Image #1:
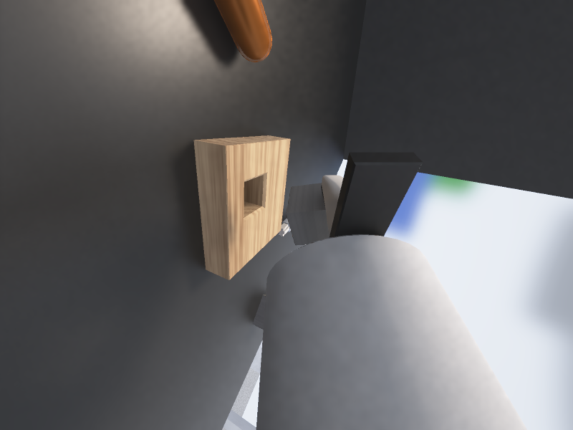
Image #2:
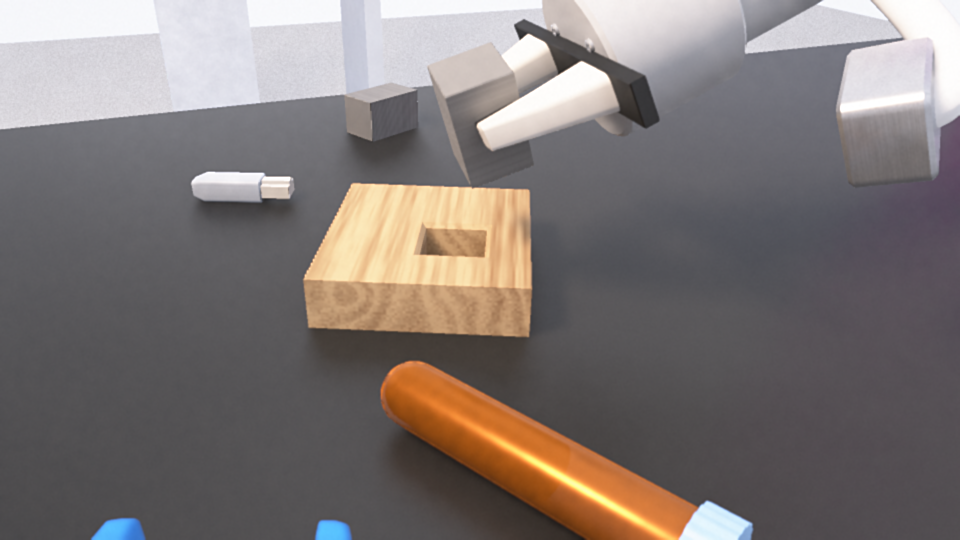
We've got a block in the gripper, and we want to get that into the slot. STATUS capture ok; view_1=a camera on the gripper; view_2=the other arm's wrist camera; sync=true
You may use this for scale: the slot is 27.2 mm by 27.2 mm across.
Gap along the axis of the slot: 36.6 mm
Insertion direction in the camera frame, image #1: [-0.91, -0.27, 0.33]
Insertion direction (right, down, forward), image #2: [-0.02, 0.87, 0.49]

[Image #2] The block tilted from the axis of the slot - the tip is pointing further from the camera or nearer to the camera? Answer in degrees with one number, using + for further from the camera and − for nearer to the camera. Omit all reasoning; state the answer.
+16.0
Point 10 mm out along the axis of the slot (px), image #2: x=454, y=217
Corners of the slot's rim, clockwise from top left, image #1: x=245, y=182, x=266, y=175, x=264, y=206, x=245, y=219

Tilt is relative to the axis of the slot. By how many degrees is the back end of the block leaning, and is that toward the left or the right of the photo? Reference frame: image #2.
13.7°, toward the left.

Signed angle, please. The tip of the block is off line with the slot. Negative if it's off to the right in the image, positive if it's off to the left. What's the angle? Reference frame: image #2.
-13.7°
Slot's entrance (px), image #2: x=454, y=239
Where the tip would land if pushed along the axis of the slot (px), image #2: x=490, y=241
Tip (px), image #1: x=292, y=215
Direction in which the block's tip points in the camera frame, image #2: [0.22, 0.69, 0.69]

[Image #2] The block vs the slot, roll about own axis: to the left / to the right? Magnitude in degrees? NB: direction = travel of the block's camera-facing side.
18.8° right

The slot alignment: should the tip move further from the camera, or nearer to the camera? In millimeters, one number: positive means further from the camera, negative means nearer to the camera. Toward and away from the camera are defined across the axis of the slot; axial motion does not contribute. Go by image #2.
+1.7
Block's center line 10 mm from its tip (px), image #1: x=308, y=214
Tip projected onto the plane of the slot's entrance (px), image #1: x=243, y=201
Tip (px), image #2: x=493, y=160
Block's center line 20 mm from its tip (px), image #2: x=482, y=119
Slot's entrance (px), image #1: x=256, y=196

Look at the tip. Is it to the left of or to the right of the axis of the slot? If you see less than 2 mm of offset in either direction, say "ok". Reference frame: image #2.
Right

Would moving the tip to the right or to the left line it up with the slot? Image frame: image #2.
Left

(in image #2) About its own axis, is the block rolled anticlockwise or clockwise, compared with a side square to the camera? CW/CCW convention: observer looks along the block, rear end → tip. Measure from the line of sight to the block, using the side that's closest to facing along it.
Anticlockwise

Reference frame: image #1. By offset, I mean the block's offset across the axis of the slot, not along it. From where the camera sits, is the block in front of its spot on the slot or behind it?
in front

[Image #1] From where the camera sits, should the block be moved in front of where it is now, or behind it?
behind
